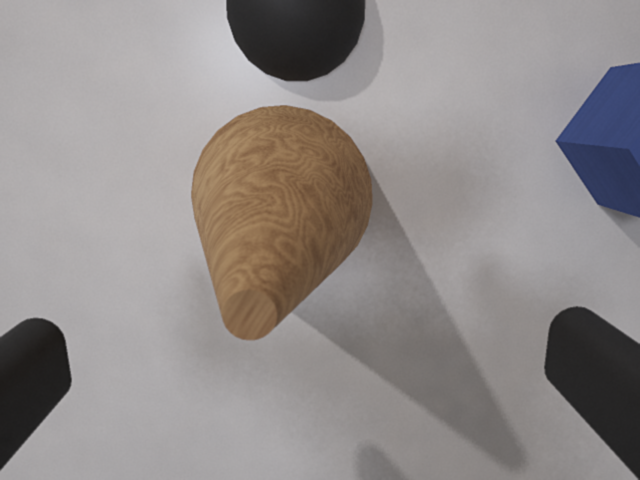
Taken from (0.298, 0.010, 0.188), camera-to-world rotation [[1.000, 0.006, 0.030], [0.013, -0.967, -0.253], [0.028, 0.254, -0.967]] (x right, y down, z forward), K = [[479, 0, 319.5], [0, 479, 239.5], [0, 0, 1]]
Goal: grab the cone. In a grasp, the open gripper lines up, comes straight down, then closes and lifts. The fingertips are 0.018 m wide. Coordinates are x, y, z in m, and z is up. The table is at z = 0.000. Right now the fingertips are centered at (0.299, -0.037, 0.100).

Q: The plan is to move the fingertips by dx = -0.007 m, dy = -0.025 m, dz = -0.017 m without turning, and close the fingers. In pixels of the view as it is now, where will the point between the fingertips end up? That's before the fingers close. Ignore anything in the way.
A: (280, 411)

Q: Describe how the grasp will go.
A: The fingers miss it, and close on air.

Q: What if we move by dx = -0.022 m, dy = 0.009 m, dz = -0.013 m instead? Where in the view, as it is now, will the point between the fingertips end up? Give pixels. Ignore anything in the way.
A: (214, 286)

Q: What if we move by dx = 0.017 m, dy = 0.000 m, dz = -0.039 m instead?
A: (370, 287)

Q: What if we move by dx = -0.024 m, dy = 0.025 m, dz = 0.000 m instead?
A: (183, 234)
